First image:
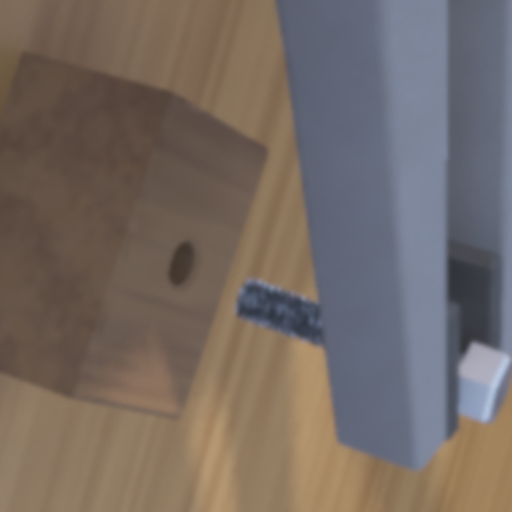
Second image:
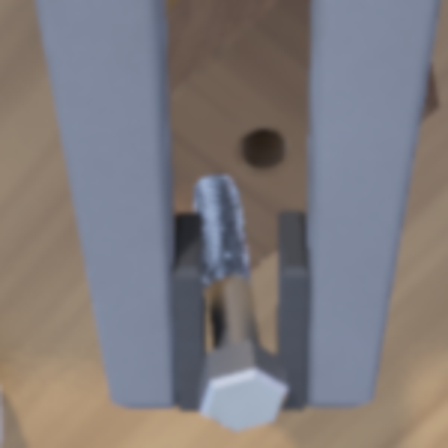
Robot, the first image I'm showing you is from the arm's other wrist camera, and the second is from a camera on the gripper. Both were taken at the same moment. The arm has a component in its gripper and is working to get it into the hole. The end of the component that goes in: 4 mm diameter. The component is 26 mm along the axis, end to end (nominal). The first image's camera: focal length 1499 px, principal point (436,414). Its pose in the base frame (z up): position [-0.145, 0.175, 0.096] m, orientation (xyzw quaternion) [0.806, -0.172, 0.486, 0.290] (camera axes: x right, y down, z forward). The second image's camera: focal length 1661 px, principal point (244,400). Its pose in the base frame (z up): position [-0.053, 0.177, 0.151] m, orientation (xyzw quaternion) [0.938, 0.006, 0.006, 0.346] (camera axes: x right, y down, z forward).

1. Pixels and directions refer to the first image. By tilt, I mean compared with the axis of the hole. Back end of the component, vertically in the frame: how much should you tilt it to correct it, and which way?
2°, up
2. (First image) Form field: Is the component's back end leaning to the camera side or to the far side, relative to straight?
The back end leans 9° to the far side.
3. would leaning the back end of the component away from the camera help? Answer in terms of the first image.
no
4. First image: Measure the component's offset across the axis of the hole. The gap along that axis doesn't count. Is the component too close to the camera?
Yes.
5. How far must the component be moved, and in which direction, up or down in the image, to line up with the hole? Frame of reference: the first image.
1.2 mm up
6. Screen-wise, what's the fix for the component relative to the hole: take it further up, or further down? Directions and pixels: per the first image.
Take it further up on the screen.
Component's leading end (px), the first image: (244,297)
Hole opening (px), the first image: (185,265)
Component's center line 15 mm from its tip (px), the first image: (393,351)
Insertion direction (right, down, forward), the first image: [-0.88, -0.30, 0.36]
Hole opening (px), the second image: (263,152)
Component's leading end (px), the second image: (215,190)
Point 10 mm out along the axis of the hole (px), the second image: (265,212)
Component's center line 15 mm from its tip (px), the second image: (231,310)
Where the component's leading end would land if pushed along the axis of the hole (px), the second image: (216,131)
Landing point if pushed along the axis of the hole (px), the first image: (155,268)
